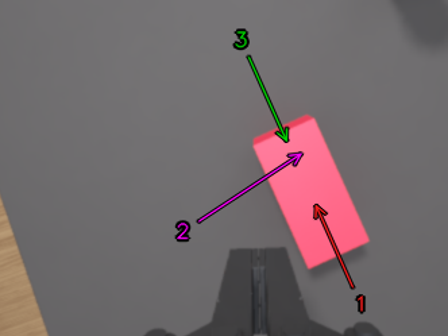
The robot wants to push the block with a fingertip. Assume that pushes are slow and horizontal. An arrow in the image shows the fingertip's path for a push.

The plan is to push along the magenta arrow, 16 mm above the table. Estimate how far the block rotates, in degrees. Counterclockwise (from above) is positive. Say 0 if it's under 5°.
-42
